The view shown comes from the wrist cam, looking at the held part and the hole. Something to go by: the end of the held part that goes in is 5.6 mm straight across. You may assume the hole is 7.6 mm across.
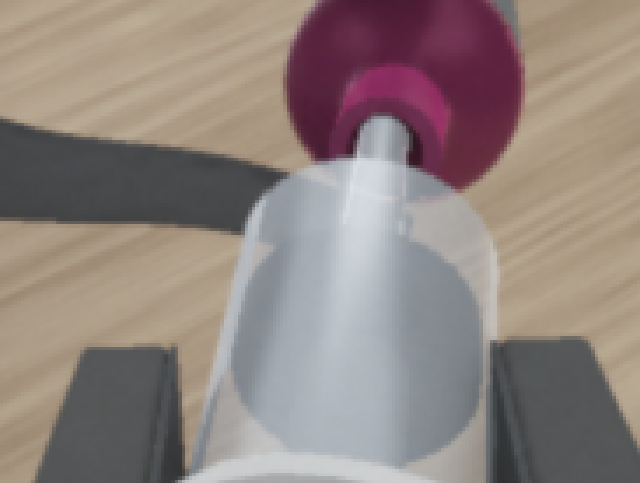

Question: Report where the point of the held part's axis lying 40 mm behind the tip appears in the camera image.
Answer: (346,440)

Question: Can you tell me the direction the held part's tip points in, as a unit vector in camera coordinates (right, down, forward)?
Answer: [0.17, -0.44, 0.88]

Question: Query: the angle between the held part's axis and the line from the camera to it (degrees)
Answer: 35°

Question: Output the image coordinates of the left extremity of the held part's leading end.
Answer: (361,134)

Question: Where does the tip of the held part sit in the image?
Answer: (383,135)

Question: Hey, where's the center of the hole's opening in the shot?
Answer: (384,152)

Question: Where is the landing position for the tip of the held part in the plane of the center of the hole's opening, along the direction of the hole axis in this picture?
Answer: (384,132)

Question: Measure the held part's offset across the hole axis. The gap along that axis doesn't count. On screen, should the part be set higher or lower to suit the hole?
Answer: lower

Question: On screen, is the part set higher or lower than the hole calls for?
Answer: higher

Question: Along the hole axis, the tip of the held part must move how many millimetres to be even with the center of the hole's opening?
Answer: Unclear from nearly end-on: about 0 to 16 mm. A look from the side would settle it.

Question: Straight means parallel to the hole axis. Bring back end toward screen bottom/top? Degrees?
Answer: Toward screen top, 22°

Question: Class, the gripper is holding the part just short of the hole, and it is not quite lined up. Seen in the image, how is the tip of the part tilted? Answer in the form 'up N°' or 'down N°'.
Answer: up 22°

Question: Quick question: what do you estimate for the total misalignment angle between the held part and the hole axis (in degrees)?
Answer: 22°
